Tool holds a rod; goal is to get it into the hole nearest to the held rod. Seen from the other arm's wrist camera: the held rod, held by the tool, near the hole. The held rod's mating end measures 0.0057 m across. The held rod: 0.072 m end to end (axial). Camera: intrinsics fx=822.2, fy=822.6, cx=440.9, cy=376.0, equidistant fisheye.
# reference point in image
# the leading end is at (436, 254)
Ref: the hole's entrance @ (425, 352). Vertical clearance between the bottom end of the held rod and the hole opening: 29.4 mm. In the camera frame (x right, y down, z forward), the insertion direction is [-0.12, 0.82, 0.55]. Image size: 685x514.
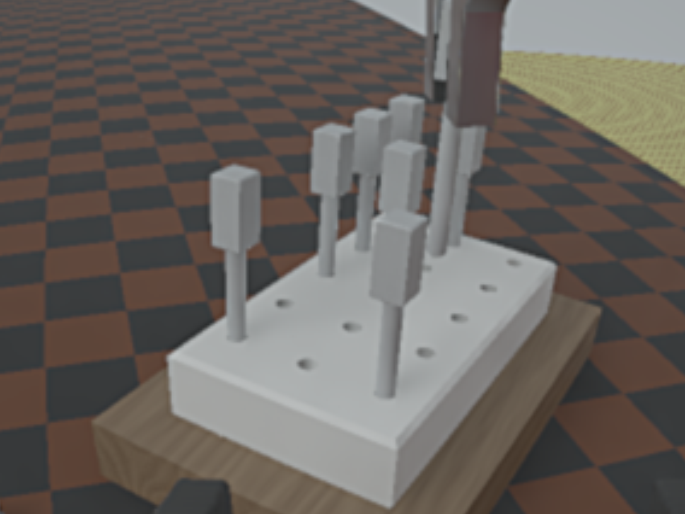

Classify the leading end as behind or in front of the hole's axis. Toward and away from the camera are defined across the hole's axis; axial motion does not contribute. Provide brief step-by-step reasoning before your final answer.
Leading end at (436, 254), hole at (425, 352)
Gap along the axis ≈ 29.4 mm
Pushed straight in, it lands at (425, 342)
Its miss has a component of 9.7 px away from the viewer
Scale that way ≈ 1.77 px/mm
Offset = 9.7 / 1.77 = 5.5 mm
Final answer: behind
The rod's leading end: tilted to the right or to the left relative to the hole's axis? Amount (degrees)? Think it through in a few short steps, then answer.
Leading end at (436, 254)
30 mm back along its center line: (448, 154)
If it were straight, that would be at (449, 154)
The difference has a component of 0.3 px to the left
At about 3.75 px/mm, that's 0.3 / 3.75 = 0.1 mm
Its top leans asin(0.1 / 30) = 0° that way
Final answer: 0°
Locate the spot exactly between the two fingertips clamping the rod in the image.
(458, 108)
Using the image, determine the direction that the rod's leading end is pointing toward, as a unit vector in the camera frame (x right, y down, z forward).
[-0.11, 0.83, 0.55]
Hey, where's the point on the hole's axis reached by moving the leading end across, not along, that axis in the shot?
(436, 263)
